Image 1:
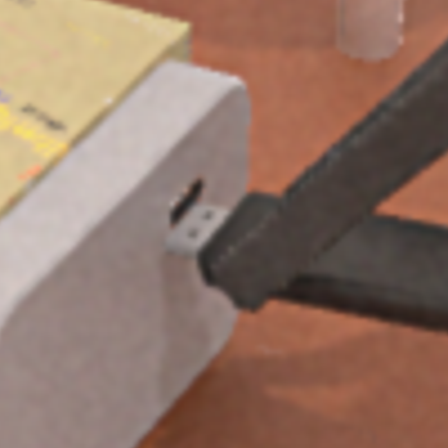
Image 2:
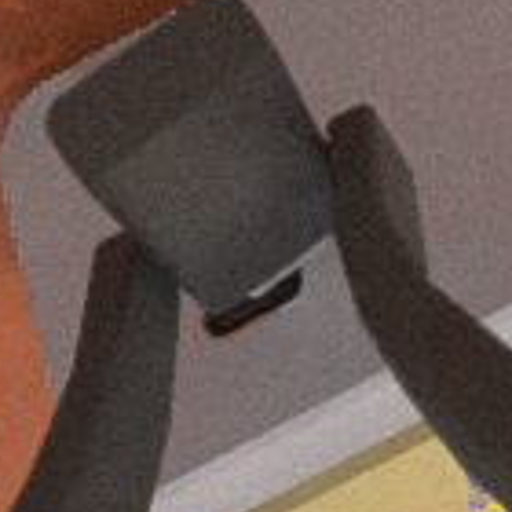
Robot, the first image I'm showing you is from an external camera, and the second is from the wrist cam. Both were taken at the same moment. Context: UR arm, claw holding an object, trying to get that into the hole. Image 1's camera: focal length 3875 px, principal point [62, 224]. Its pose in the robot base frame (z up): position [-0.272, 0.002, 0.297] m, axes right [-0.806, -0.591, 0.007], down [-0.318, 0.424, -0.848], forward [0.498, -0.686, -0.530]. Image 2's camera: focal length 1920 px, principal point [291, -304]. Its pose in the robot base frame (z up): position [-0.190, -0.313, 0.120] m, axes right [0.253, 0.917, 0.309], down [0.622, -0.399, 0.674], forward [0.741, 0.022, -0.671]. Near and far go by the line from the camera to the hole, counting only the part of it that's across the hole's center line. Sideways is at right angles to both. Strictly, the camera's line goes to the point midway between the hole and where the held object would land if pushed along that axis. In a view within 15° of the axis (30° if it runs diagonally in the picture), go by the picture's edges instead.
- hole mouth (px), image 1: [186, 202]
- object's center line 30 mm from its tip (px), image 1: [387, 268]
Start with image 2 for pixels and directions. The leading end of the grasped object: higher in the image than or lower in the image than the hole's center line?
higher
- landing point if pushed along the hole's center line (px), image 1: [172, 225]
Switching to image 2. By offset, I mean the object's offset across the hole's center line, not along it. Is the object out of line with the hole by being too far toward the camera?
Yes
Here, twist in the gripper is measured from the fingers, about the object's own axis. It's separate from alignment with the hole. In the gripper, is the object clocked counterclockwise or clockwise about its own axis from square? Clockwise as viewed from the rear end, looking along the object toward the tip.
counterclockwise
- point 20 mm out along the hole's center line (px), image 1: [336, 244]
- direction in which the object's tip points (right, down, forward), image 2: [0.16, 0.48, 0.86]
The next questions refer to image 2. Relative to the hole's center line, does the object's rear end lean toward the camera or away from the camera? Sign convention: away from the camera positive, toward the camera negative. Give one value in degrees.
-15
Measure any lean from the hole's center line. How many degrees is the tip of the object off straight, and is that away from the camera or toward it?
15°, away from the camera
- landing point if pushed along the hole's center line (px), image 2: [290, 264]
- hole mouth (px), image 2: [252, 301]
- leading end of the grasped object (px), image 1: [182, 228]
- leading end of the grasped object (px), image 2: [283, 258]
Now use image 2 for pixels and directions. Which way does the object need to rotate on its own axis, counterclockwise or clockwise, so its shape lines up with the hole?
clockwise
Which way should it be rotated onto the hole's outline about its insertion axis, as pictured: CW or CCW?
CW
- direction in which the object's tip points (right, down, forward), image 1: [-0.78, -0.15, 0.61]
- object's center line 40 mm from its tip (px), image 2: [173, 105]
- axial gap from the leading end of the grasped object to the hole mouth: 1.4 mm
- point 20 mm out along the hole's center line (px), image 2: [140, 210]
